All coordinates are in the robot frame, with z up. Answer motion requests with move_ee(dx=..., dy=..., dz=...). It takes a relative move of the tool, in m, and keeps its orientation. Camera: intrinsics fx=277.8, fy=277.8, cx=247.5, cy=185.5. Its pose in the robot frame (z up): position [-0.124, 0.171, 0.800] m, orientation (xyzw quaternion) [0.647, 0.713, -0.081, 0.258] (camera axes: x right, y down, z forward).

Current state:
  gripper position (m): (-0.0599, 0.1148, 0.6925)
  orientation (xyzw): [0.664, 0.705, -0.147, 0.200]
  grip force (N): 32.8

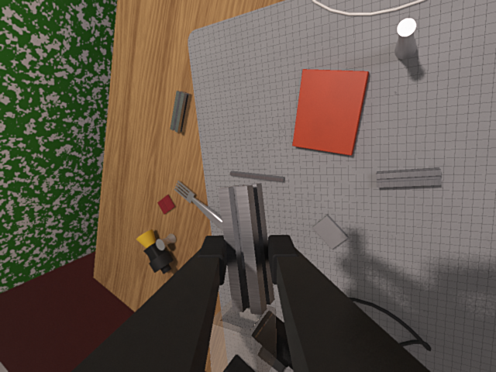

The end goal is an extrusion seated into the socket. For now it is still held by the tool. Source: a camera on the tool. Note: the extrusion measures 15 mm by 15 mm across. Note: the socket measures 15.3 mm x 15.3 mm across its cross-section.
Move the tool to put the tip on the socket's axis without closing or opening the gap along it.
move_ee(dx=0.0000, dy=-0.0034, dz=0.0049)
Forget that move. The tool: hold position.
move_ee(dx=0.0000, dy=0.0000, dz=0.0000)
